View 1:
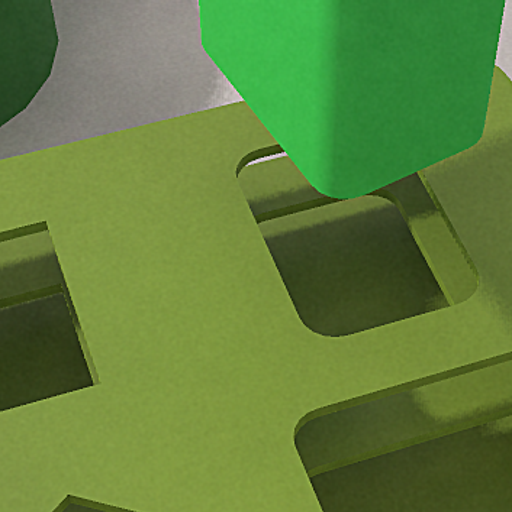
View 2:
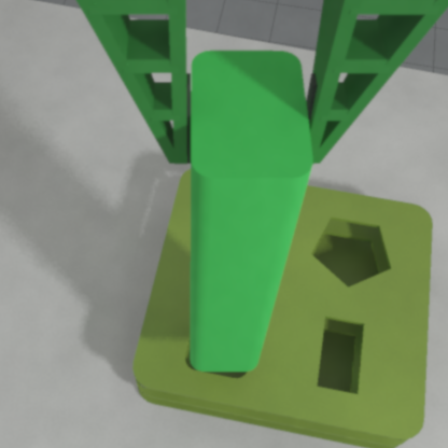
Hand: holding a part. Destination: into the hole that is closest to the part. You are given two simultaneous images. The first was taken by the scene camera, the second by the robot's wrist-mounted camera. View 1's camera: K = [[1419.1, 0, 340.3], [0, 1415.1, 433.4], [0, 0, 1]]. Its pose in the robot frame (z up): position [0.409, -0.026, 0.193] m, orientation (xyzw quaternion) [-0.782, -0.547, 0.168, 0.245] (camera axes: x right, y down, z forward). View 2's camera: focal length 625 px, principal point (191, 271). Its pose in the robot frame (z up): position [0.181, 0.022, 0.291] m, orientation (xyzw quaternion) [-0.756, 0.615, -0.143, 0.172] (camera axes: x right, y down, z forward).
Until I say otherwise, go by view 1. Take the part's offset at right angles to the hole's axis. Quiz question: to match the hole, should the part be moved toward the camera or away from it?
Toward it
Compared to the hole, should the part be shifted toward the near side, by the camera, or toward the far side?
Toward the near side, 5.4 mm.
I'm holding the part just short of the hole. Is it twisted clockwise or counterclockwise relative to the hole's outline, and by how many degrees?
Counterclockwise, 12 degrees.
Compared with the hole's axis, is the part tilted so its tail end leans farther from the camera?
No
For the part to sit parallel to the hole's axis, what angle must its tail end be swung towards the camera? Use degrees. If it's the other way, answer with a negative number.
-2
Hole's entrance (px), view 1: (354, 223)
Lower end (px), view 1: (339, 81)
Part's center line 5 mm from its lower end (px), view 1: (341, 53)
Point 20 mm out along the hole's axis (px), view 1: (356, 121)
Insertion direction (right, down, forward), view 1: [-0.01, 0.57, 0.82]
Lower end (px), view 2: (223, 325)
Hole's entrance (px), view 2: (222, 331)
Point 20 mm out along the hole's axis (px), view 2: (225, 313)
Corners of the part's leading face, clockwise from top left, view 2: (190, 282), (254, 282), (259, 371), (190, 371)
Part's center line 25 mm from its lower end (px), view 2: (226, 296)
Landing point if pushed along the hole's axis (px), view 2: (220, 344)
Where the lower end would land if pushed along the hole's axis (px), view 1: (339, 196)
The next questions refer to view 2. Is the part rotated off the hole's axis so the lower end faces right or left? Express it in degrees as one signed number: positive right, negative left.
1
